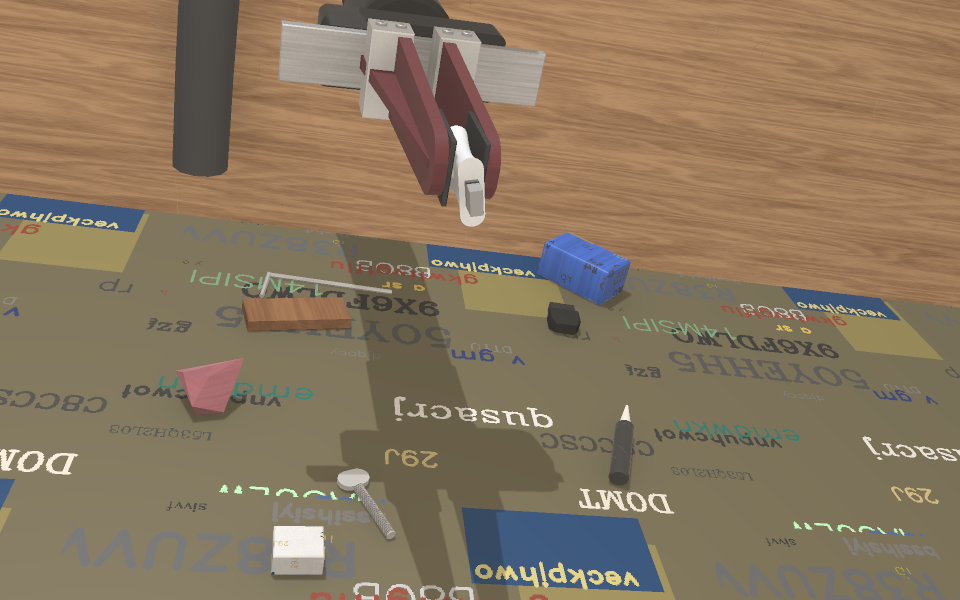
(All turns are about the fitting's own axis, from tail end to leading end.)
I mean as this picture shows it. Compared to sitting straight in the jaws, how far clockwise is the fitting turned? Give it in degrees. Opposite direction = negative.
-12
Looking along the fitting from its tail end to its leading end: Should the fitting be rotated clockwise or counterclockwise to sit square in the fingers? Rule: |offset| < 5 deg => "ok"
counterclockwise
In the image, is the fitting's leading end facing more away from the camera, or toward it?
toward
